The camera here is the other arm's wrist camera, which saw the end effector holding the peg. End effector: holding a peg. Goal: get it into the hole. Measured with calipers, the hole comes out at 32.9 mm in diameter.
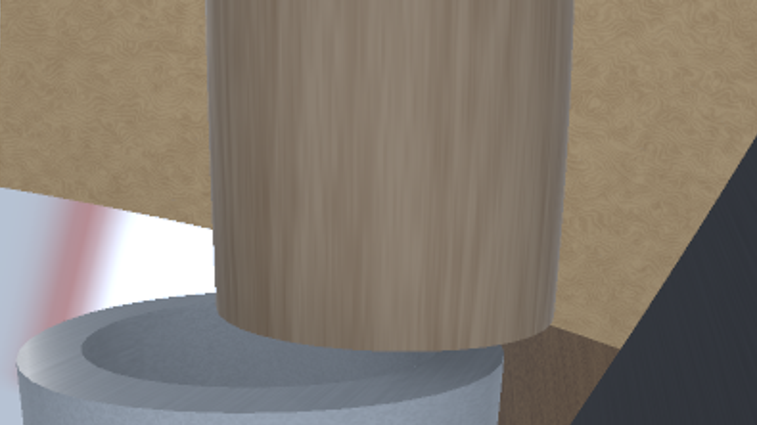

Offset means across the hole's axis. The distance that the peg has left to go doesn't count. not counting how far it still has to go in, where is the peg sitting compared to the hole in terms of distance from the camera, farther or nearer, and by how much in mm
farther, 1.3 mm
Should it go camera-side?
Yes.
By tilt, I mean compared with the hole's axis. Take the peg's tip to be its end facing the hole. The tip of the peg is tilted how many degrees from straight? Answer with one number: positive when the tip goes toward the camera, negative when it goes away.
-3°
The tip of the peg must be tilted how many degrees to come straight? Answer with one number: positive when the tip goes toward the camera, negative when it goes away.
+3°
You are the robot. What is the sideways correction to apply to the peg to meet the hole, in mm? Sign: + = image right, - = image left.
-11.5 mm
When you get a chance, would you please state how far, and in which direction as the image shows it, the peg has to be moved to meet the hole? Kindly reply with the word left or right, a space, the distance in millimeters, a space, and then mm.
left 11.5 mm
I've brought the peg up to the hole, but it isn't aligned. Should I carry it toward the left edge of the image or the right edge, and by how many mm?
The left edge, 11.5 mm
